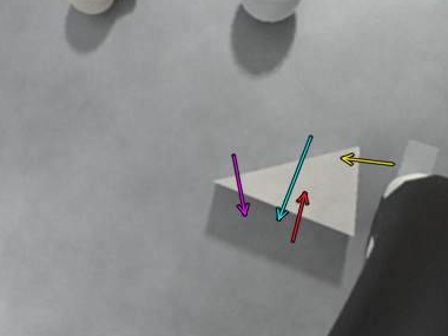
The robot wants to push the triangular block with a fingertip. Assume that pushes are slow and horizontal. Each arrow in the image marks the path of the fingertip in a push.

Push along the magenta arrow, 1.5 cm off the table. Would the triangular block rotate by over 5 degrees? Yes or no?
Yes
